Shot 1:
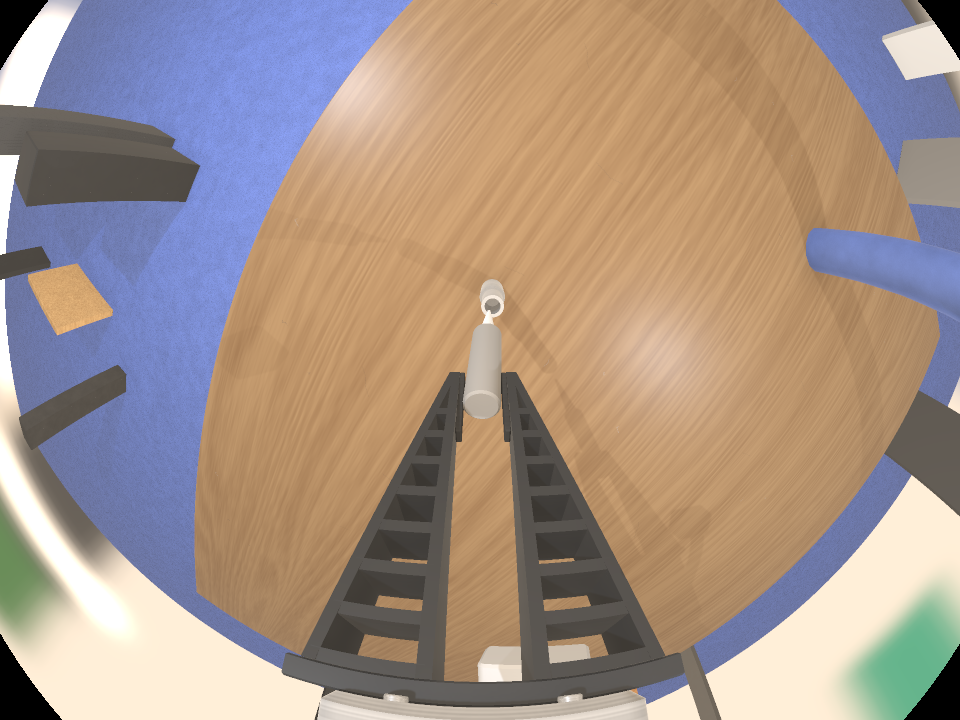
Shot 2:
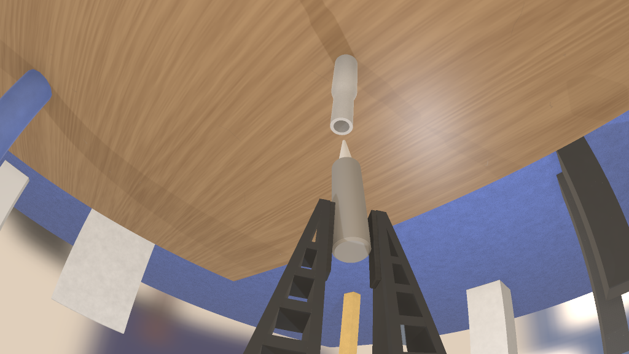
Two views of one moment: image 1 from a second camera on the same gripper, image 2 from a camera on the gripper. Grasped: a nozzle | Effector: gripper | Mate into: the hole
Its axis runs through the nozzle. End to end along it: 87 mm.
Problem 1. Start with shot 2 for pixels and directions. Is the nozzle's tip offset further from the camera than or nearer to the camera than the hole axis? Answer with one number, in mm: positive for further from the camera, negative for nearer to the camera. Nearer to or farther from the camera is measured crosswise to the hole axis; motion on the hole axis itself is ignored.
-0.4
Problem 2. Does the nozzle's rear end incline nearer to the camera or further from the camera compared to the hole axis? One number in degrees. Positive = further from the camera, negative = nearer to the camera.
-14
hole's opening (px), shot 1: [492, 306]
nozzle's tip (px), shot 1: [489, 311]
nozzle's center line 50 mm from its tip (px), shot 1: [485, 356]
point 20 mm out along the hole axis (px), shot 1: [492, 312]
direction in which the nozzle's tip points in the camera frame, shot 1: [0.05, -0.53, 0.84]
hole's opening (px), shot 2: [341, 126]
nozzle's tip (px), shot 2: [344, 141]
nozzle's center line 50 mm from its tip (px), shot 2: [347, 192]
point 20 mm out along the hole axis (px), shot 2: [339, 148]
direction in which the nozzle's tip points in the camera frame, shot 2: [0.04, -0.58, 0.81]
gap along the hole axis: 14.1 mm
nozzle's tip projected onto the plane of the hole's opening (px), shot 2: [345, 126]
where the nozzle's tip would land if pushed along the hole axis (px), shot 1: [489, 307]
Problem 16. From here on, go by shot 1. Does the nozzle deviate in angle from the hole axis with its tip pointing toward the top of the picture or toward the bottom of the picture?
up
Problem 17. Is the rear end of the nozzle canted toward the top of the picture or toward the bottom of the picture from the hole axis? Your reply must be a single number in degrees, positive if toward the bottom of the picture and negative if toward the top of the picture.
15
